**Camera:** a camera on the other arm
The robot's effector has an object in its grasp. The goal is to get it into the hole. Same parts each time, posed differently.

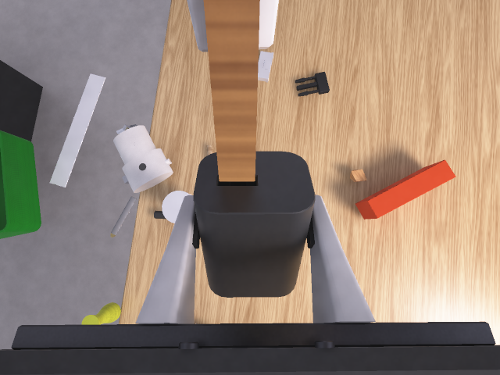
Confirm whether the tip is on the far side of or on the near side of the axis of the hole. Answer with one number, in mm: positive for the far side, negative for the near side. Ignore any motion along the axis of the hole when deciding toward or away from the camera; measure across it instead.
0.3
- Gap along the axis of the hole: 0.2 mm

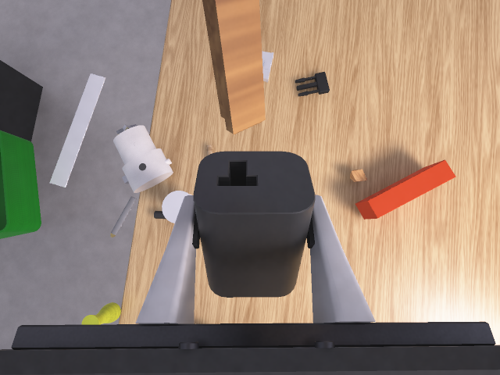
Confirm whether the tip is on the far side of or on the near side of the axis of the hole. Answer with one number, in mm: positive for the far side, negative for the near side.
1.4
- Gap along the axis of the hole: 18.9 mm
